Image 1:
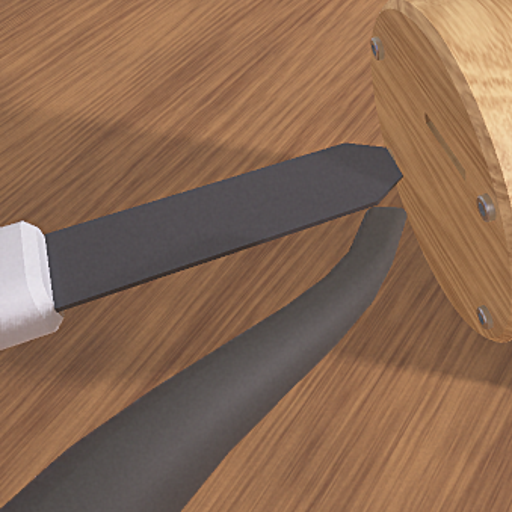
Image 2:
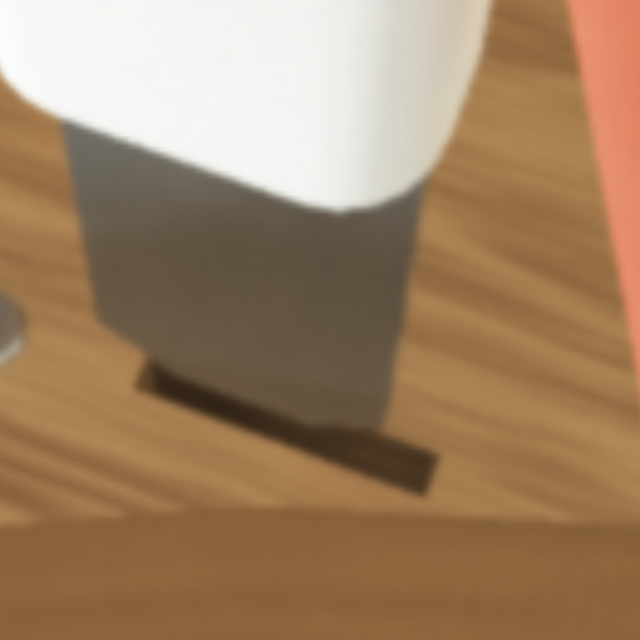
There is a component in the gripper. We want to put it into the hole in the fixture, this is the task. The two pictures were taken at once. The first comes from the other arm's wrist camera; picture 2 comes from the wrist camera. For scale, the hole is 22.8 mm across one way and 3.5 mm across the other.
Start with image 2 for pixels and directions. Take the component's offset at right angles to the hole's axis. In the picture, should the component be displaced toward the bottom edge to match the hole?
No
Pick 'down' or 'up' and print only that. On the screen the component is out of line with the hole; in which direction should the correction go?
up
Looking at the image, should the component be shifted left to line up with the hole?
No
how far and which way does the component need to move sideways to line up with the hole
3 mm right
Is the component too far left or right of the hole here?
left
